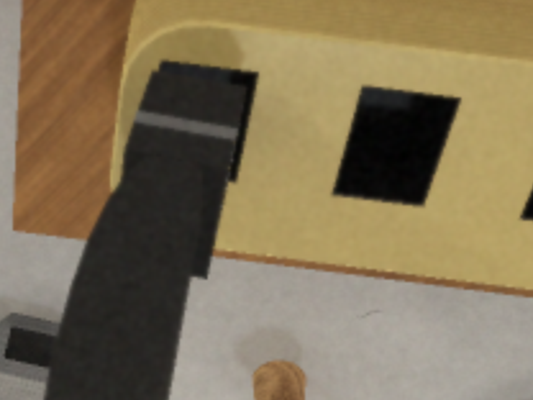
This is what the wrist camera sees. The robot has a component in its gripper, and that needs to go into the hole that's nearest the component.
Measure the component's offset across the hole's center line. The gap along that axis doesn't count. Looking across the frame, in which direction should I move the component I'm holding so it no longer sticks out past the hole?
To the right.
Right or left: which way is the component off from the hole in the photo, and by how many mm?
Left, 1.2 mm
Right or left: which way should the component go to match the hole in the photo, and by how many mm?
Right, 1.2 mm
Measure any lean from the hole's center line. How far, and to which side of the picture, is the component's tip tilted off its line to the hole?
6° to the right
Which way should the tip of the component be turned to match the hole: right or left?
Left
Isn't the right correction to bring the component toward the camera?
No
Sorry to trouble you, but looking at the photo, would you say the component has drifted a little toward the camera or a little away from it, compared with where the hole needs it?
toward
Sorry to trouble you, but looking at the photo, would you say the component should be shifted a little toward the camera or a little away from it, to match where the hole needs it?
away
